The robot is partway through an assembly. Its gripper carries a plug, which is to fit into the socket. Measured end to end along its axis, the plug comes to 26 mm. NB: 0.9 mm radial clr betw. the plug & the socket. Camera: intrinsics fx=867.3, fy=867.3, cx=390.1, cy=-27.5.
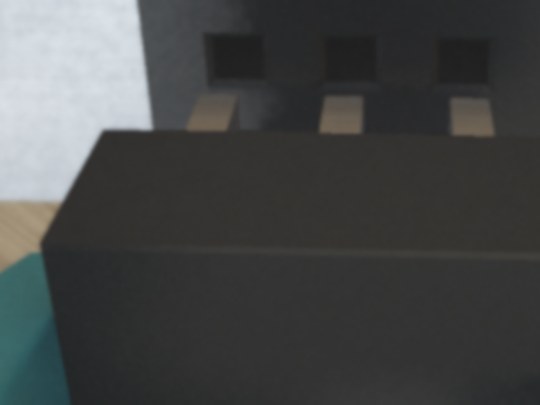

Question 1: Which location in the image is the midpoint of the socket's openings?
(350, 111)
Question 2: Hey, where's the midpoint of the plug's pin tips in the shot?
(345, 163)
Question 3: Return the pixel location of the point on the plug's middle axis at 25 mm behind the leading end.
(322, 371)
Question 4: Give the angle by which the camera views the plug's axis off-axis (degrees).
37°
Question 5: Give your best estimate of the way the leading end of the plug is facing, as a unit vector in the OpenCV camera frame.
[0.02, -0.41, 0.91]
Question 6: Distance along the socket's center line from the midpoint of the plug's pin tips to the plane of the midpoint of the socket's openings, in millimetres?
9 mm
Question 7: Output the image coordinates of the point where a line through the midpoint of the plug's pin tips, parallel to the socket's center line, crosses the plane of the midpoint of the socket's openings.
(350, 113)
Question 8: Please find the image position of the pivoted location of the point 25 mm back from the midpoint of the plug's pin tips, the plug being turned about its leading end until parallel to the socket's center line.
(321, 371)
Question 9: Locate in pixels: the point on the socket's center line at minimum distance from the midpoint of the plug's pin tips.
(345, 160)
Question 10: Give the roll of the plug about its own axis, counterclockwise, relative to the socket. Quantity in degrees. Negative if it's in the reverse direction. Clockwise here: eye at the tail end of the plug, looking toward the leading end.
0
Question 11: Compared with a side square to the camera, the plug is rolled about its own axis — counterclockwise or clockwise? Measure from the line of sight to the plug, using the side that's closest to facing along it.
counterclockwise
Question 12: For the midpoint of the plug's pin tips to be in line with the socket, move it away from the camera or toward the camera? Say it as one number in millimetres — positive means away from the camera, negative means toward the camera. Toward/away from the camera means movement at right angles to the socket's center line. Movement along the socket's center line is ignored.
0
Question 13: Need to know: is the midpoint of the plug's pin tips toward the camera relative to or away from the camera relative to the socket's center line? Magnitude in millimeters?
0 mm
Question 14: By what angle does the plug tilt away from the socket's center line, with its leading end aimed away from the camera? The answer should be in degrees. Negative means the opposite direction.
0
